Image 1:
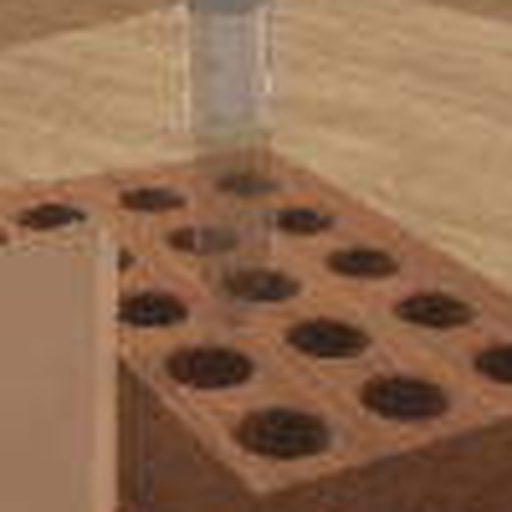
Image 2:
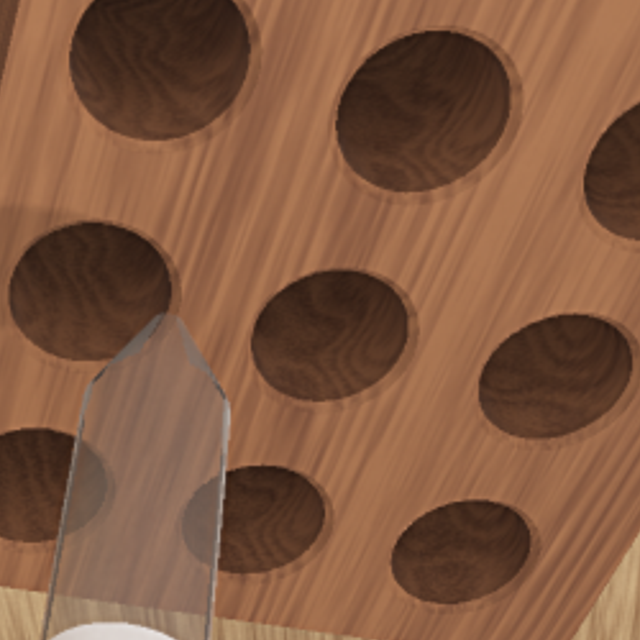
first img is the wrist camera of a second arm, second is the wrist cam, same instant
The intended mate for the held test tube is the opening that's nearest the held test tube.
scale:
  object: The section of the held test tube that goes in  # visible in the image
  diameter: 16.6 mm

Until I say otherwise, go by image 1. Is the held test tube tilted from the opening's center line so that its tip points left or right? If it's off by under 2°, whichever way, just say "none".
Right
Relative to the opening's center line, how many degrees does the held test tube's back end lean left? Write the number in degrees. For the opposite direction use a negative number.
4
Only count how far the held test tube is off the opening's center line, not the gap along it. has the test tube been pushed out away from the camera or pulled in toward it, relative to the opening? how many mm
pushed out away from the camera, 6.5 mm
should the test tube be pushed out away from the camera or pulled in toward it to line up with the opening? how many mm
pulled in toward the camera, 6.5 mm
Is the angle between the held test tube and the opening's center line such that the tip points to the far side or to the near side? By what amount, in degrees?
11° to the far side
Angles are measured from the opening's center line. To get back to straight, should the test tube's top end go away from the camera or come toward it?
Away
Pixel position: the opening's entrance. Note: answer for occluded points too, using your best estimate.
[209, 364]
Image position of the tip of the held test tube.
[236, 321]
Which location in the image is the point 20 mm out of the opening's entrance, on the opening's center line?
[212, 283]
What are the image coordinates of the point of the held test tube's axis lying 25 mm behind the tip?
[233, 230]
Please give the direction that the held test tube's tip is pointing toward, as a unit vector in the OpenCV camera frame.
[0.06, 0.89, 0.45]
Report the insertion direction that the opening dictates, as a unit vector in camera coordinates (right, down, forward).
[-0.01, 0.96, 0.27]
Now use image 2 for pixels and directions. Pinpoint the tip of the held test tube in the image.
[167, 327]
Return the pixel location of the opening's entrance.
[90, 299]
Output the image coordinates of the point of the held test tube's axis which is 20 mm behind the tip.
[151, 444]
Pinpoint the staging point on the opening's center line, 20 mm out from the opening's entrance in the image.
[101, 398]
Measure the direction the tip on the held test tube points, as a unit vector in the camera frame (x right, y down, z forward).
[0.12, -0.73, 0.67]
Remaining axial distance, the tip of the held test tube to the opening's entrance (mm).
7.5 mm
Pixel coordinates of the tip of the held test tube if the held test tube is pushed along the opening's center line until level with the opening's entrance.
[161, 291]
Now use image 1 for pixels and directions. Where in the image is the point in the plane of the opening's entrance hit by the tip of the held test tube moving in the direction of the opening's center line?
[235, 351]
